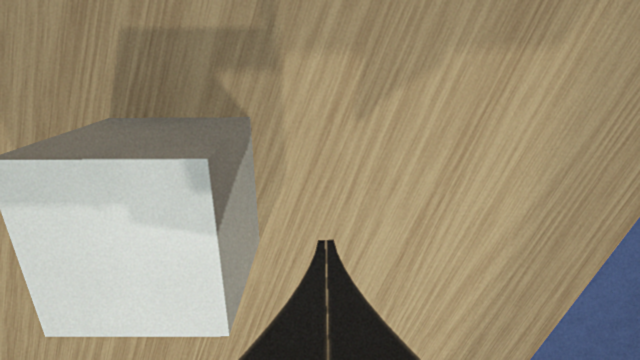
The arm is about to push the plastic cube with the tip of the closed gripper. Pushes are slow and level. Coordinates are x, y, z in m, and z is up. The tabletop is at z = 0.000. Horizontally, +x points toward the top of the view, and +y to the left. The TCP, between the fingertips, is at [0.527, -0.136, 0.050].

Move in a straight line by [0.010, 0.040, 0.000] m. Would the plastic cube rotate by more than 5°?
Yes

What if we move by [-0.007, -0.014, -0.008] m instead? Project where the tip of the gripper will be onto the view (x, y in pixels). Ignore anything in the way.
[371, 253]

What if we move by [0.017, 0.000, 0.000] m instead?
[326, 190]

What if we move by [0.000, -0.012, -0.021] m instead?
[361, 214]
